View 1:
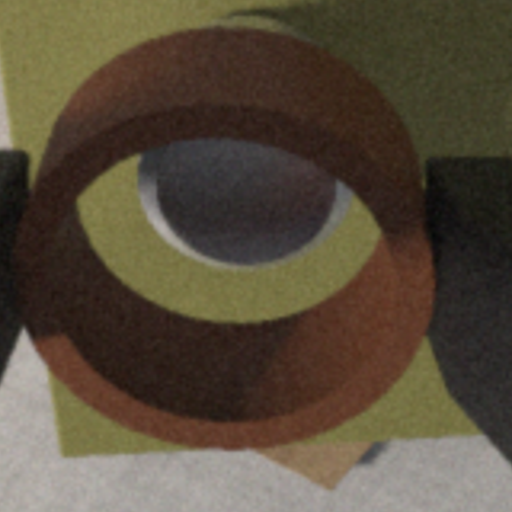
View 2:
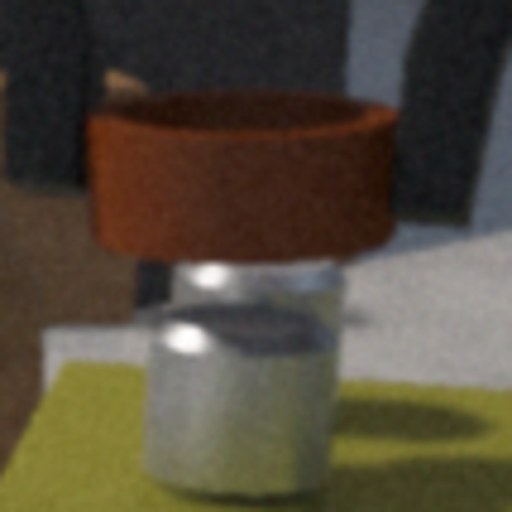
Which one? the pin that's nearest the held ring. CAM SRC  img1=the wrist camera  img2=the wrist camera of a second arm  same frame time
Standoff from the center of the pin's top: 9 mm
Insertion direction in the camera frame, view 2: [-0.04, 0.96, 0.29]
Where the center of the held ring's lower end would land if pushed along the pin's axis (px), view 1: (231, 149)
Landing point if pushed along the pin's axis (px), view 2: (237, 309)
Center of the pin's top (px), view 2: (244, 318)
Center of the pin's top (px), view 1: (246, 189)
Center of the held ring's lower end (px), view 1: (231, 196)
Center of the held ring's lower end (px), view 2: (242, 235)
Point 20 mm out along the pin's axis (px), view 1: (246, 311)
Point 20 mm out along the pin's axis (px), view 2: (255, 142)

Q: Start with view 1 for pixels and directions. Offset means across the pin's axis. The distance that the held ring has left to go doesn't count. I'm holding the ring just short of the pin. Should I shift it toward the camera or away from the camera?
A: I should shift it away from the camera.

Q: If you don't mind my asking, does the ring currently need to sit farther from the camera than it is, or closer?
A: farther
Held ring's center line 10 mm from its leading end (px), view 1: (224, 260)

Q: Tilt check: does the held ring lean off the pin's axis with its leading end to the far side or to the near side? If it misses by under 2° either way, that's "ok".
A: ok
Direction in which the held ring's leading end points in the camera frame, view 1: [0.05, -0.43, 0.90]
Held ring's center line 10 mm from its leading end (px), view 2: (242, 147)

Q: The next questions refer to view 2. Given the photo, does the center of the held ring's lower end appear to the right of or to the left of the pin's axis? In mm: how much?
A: 1 mm left

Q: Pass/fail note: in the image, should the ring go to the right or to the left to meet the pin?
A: To the right
